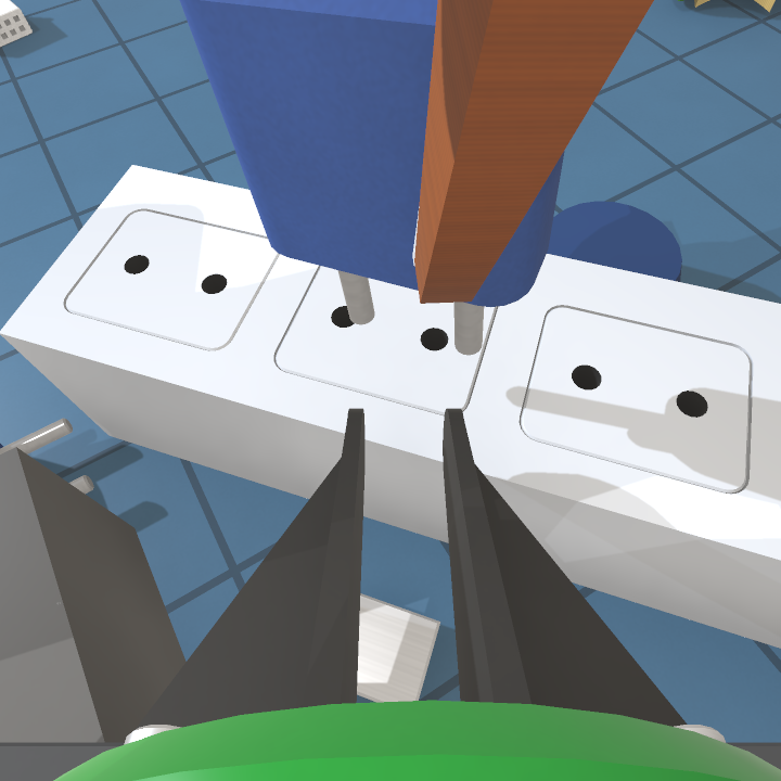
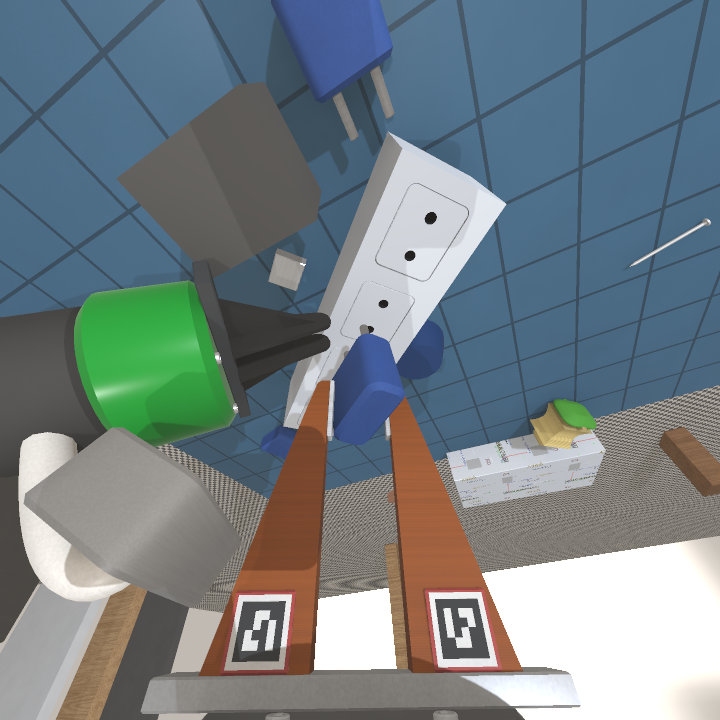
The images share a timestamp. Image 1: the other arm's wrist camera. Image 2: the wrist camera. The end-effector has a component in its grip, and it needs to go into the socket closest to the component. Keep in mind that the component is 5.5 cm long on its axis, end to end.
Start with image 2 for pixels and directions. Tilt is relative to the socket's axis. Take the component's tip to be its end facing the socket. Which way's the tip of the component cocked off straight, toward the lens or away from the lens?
Away

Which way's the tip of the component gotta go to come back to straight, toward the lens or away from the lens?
Toward

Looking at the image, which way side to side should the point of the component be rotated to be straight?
Right

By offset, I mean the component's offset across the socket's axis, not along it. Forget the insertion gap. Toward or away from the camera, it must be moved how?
Toward the camera

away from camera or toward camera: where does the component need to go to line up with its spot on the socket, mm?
toward camera, 2.5 mm

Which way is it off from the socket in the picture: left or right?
Left

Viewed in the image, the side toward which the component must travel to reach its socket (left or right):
Right

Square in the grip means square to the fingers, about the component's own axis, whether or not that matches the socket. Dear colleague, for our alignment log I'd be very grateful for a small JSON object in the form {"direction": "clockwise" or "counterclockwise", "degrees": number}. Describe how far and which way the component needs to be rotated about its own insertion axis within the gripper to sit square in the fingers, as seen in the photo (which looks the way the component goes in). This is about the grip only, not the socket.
{"direction": "counterclockwise", "degrees": 28.2}

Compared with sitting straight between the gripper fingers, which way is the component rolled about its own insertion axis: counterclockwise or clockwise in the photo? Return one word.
clockwise

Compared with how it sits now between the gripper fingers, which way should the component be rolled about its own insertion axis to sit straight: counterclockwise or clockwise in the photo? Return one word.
counterclockwise

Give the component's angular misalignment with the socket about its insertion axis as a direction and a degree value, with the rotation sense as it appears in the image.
clockwise 5.1 deg

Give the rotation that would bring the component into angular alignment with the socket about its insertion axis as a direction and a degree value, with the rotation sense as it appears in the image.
anticlockwise 5.1 deg

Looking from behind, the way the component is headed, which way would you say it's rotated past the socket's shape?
Clockwise.
